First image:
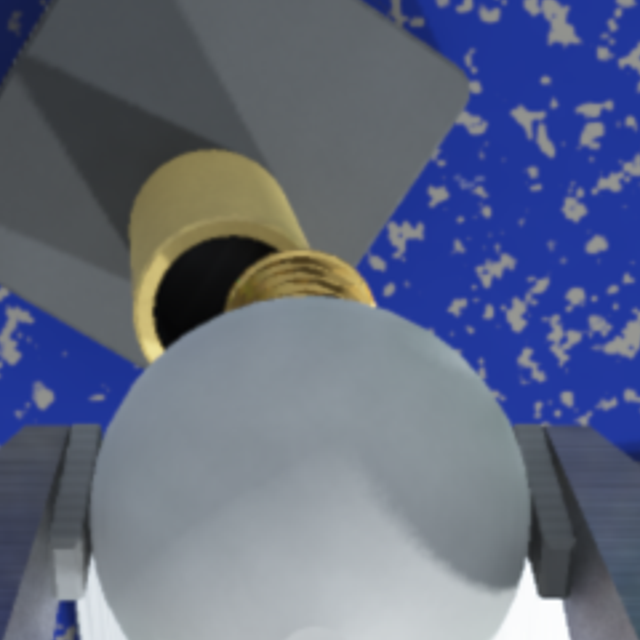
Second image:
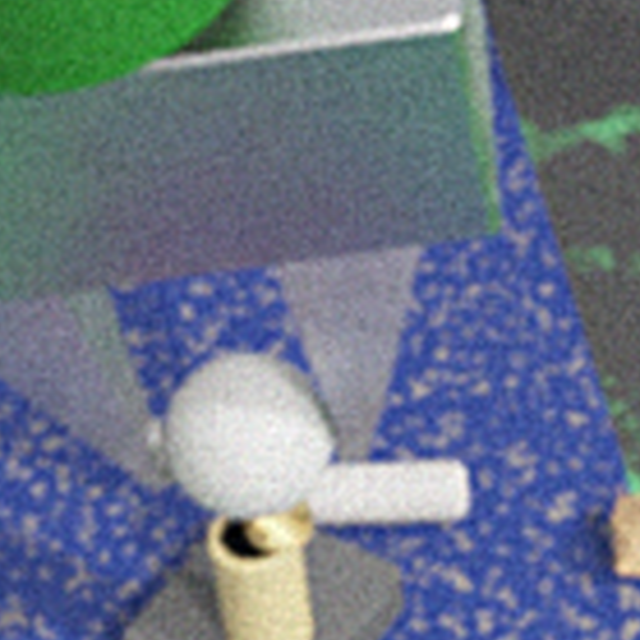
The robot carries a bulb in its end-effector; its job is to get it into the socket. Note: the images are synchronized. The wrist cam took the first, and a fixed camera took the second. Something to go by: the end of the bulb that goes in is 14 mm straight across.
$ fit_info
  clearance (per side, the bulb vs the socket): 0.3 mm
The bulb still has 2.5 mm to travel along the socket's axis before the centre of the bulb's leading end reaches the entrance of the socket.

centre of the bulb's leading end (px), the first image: (300, 314)
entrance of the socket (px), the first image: (231, 312)
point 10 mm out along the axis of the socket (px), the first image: (239, 345)
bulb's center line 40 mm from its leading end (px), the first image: (311, 578)
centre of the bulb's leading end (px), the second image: (281, 523)
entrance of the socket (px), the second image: (252, 534)
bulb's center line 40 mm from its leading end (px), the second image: (240, 414)
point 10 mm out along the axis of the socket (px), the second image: (247, 502)
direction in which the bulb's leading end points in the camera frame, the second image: [0.14, 0.53, 0.84]
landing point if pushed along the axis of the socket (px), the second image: (282, 532)
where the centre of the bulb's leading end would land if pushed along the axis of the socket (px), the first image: (297, 306)

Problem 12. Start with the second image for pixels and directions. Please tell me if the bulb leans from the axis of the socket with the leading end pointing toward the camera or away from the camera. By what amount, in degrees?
away, 9°

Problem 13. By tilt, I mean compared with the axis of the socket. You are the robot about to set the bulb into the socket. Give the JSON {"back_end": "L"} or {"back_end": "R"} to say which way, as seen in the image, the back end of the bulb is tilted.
{"back_end": "L"}
